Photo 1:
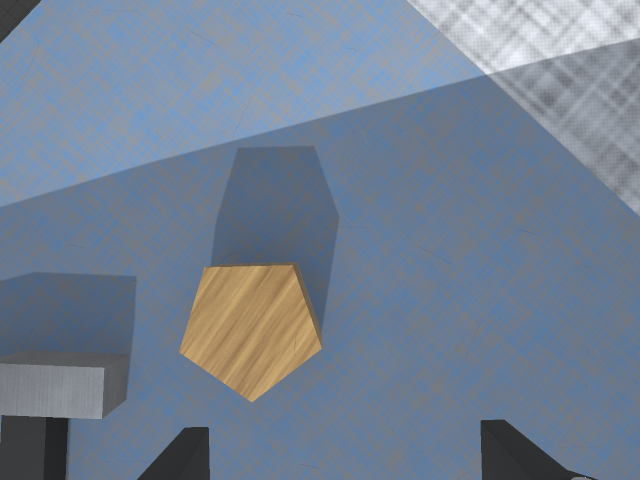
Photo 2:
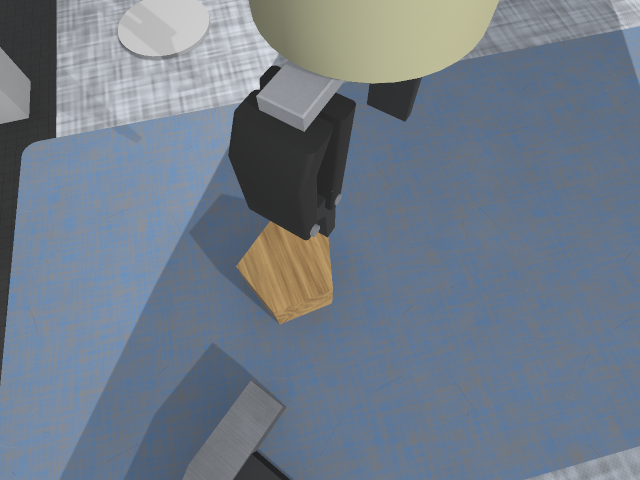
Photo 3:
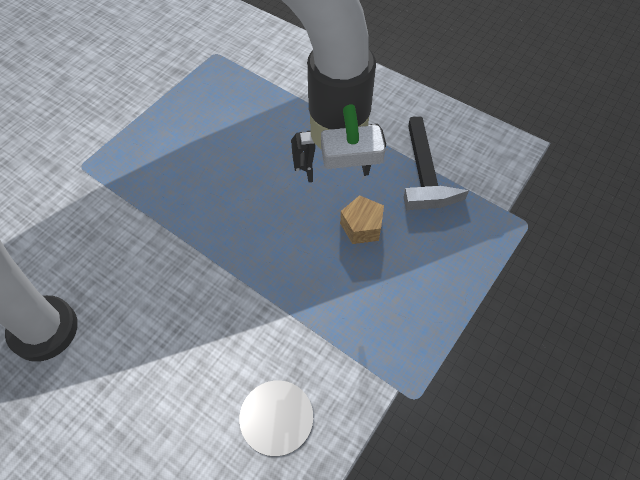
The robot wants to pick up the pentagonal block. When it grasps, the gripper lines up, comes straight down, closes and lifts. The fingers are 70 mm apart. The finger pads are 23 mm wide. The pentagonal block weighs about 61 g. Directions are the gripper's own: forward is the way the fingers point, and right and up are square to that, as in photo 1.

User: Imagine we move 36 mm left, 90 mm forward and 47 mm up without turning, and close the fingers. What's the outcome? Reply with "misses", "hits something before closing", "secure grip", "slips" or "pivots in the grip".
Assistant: secure grip
